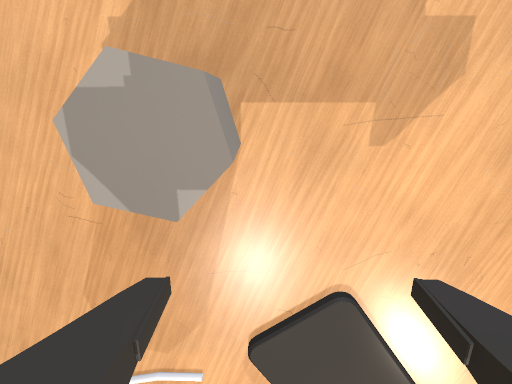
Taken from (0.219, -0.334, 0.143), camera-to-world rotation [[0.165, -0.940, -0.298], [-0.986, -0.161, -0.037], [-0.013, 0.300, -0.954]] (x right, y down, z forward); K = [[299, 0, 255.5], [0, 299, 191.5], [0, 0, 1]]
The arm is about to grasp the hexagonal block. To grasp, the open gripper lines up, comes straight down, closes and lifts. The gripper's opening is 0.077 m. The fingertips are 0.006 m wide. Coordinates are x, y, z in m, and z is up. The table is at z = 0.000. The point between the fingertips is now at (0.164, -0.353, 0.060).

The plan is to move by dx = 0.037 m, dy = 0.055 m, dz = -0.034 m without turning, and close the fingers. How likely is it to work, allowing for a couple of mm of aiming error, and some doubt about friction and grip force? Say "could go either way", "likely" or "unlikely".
likely

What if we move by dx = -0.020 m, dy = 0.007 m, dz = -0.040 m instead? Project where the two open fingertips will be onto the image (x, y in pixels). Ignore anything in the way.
(177, 267) and (342, 268)

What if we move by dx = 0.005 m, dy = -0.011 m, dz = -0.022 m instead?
(217, 244) and (416, 245)

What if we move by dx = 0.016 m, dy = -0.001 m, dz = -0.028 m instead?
(197, 207) and (393, 208)

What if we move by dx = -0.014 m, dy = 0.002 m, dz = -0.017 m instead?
(175, 287) and (373, 289)
